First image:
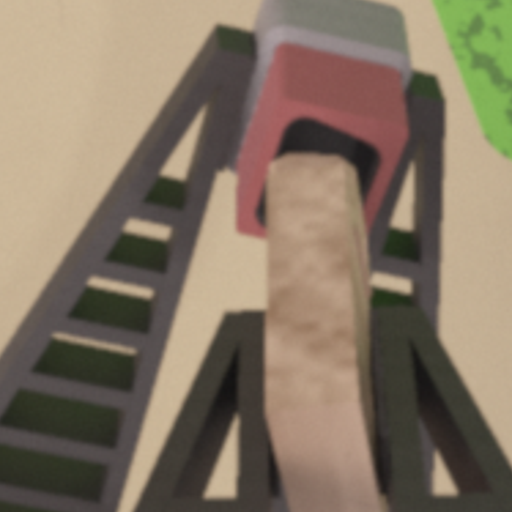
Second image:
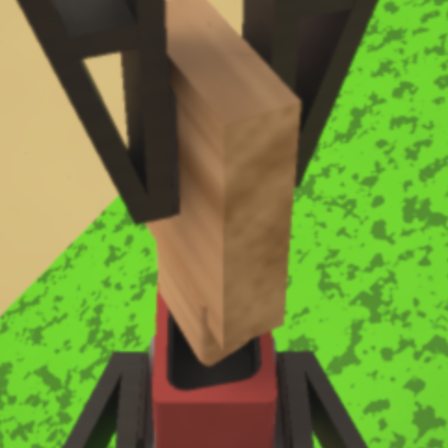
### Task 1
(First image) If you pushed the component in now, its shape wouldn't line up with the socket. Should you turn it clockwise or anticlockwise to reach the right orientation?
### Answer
Turn it clockwise.

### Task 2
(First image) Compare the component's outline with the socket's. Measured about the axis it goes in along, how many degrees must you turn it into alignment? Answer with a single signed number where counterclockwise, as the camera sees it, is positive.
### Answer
-25 degrees

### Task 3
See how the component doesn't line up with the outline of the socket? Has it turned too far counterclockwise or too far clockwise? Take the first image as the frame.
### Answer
counterclockwise
